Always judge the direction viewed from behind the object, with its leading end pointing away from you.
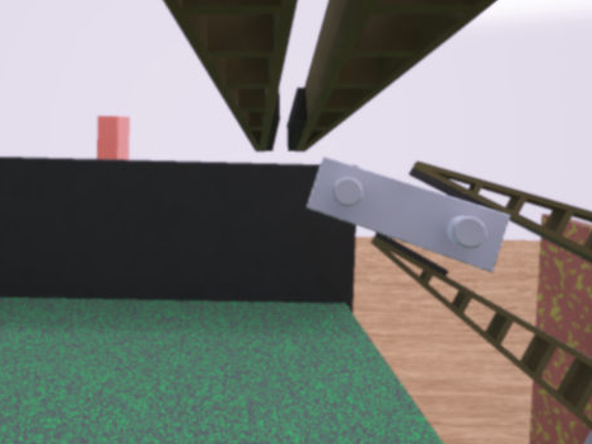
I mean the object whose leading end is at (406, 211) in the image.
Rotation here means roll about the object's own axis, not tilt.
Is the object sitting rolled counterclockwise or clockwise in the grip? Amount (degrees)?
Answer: clockwise, 11 deg
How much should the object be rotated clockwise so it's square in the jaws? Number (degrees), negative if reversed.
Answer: -11
